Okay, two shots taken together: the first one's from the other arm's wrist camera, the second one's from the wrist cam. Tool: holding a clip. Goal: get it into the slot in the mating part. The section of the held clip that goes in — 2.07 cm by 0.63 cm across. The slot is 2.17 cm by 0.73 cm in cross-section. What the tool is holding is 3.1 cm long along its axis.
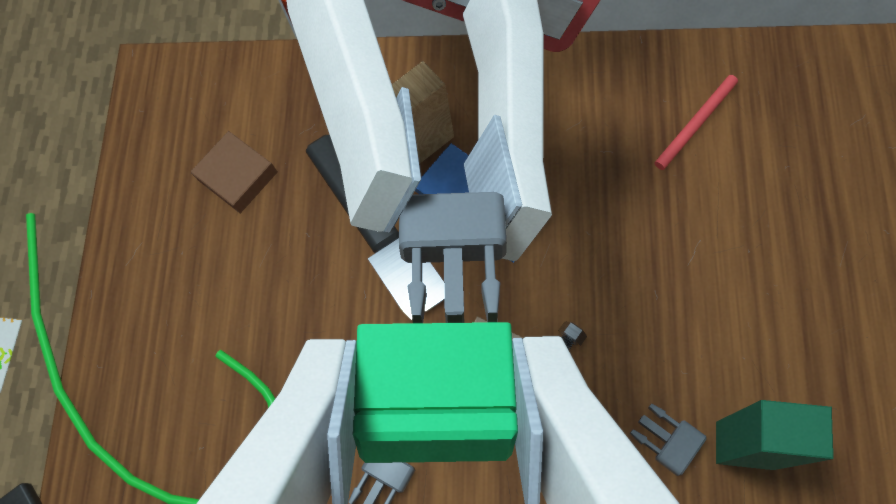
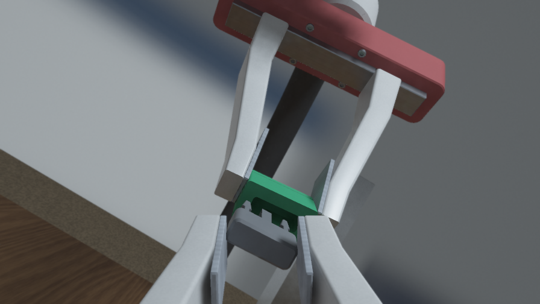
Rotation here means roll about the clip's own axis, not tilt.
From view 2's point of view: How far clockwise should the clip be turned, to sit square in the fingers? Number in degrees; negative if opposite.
-28

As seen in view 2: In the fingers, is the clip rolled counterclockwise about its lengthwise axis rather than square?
no
